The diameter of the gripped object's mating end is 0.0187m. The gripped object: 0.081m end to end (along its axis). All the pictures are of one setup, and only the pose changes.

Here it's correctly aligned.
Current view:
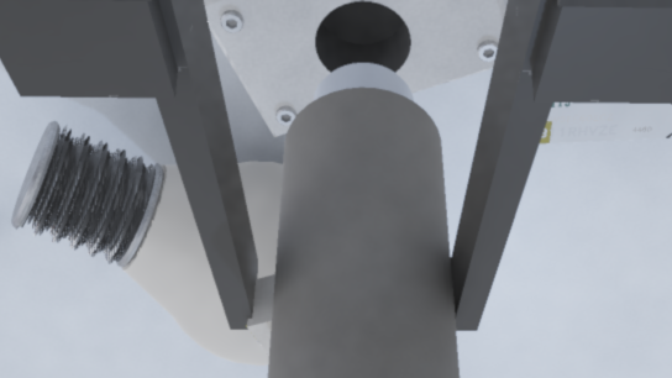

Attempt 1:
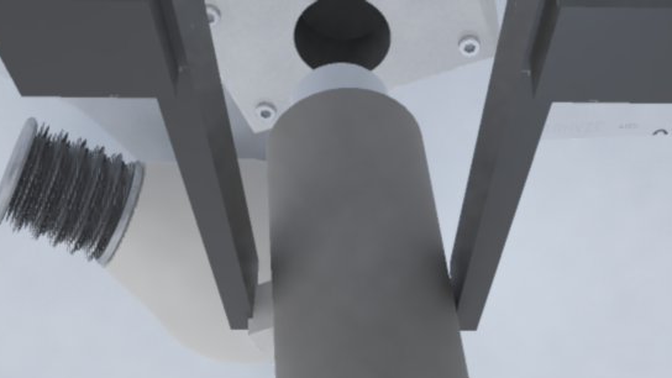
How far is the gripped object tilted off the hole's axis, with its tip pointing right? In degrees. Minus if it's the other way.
-5
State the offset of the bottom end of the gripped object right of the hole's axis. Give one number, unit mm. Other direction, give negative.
0
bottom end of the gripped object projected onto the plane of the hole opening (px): (340, 47)

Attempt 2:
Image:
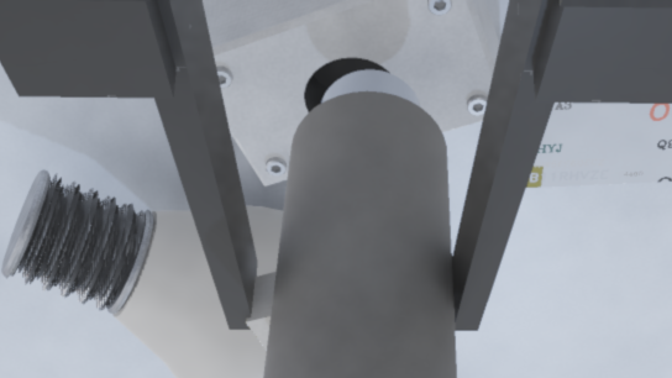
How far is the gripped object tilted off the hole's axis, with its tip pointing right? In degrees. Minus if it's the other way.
2
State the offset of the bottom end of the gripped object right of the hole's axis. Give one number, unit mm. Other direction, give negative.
4
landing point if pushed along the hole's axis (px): (370, 77)

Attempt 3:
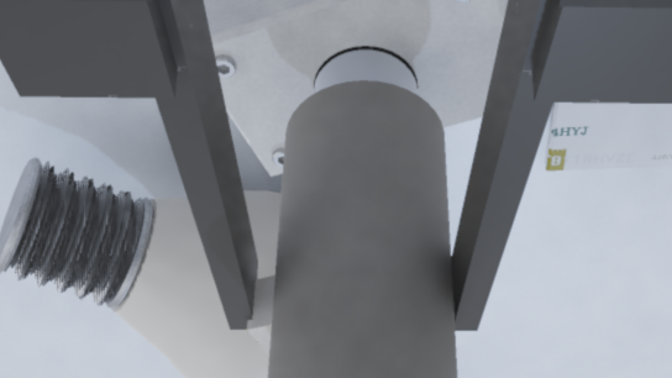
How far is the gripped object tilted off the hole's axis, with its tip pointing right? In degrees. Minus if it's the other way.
1
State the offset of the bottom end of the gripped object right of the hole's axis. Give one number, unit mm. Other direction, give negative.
0
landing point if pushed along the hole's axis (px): (365, 88)
